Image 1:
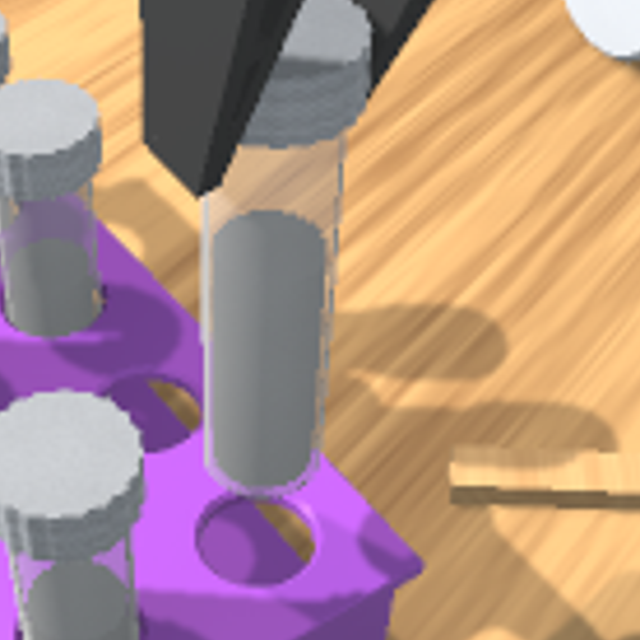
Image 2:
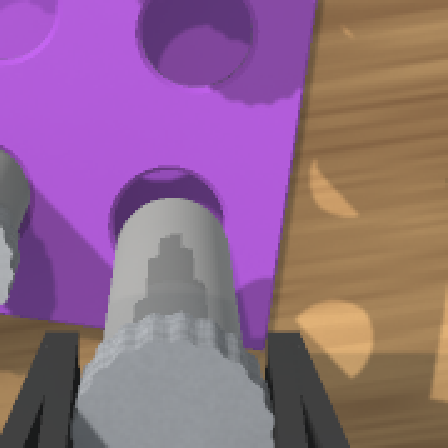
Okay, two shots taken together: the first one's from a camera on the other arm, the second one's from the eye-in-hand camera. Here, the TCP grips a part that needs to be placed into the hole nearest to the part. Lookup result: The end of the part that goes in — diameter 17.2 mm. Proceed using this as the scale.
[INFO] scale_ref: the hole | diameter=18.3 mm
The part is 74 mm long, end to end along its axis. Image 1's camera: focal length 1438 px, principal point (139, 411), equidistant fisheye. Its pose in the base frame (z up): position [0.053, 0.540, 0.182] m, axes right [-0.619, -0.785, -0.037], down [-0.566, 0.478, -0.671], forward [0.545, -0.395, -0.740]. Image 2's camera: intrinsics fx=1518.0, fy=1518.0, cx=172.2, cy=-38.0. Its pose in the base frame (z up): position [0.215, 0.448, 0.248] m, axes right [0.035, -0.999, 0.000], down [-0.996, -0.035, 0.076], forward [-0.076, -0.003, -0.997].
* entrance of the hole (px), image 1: (258, 535)
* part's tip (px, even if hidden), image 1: (261, 457)
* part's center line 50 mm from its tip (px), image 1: (271, 190)
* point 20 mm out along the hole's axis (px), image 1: (261, 451)
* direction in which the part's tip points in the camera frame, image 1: [0.04, 0.67, 0.74]
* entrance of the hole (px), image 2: (168, 226)
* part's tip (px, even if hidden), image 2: (172, 251)
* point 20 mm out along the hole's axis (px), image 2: (168, 259)
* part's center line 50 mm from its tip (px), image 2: (172, 363)
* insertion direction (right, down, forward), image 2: [0.00, -0.08, 1.00]
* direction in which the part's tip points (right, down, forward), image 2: [0.00, -0.08, 1.00]
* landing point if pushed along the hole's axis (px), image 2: (172, 222)
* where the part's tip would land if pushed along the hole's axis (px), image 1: (258, 531)

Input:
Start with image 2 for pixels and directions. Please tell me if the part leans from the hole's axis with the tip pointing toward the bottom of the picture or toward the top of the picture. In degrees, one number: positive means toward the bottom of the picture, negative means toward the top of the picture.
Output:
0

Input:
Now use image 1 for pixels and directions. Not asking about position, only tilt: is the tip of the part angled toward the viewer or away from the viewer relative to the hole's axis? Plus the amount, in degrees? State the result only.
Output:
0°
